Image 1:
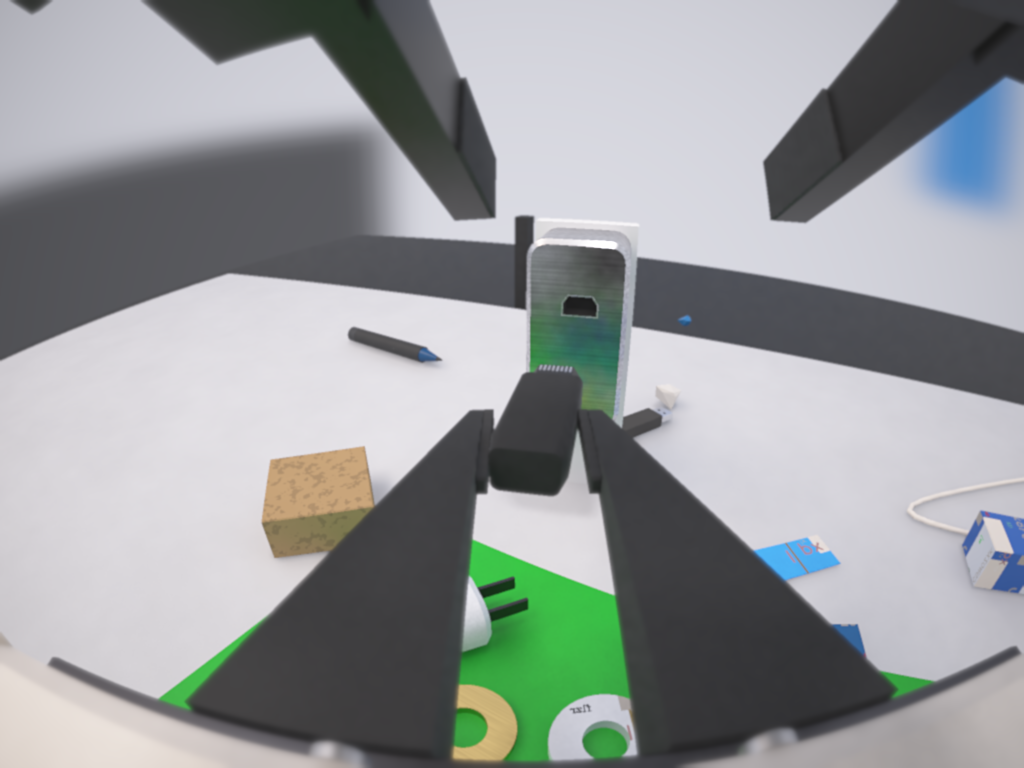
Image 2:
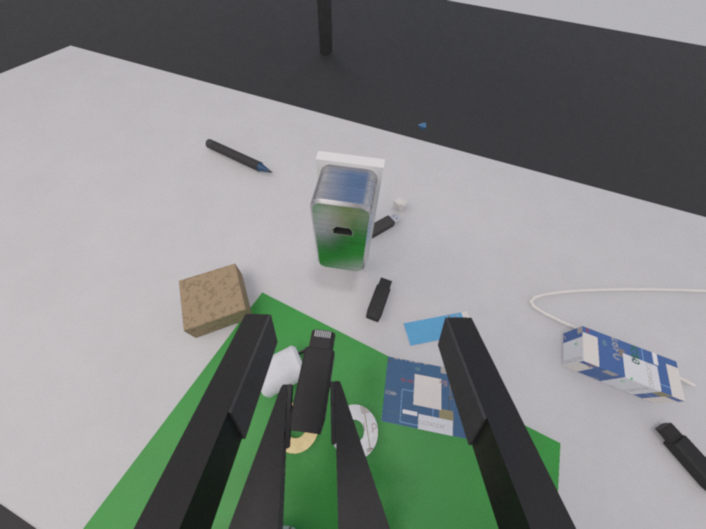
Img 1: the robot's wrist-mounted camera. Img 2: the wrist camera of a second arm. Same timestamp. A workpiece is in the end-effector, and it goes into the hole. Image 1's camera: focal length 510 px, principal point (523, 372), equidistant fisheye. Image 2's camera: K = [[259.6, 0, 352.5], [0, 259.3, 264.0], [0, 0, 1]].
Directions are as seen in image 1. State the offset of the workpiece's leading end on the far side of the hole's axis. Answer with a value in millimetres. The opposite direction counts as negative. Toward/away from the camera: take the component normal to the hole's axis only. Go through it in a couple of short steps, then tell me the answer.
Image 1: leading end at (556, 377), hole at (579, 306)
Image 2: leading end at (323, 332), hole at (342, 231)
Let g be the gap along the axis, d the offset away from image 1's camera, and s the offset to the right in image 1
s ≈ 0.9 mm
In image 1 it looks 20.2 mm out along the axis: 0.3 g + 0.95 d - 0.01 s = 20.2
In image 2 it looks 56.9 mm out along the axis: 0.79 g + 0.61 d + 0.11 s = 56.9
Solving: g = 73.4 mm, d = -1.9 mm
Answer: -1.9
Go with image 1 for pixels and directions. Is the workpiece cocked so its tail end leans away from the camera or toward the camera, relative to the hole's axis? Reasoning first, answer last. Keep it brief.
Leading end at (556, 377)
30 mm back along its center line: (539, 429)
If it were straight, that would be at (535, 434)
The difference has a component of 5.4 px toward the camera
At about 3.9 px/mm, that's 5.4 / 3.9 = 1.4 mm
Its tail end leans asin(1.4 / 30) = 3° that way, so its leading end points away from the camera
Answer: toward
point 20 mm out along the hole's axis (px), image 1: (574, 321)
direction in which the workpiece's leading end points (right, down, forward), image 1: [0.18, -0.36, 0.91]
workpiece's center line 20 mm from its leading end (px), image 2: (316, 369)
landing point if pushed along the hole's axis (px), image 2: (344, 229)
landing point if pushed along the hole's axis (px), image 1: (583, 302)
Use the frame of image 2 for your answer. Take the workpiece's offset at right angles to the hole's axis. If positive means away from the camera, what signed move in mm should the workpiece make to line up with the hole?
+1.7 mm
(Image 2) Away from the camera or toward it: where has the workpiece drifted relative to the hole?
Toward it
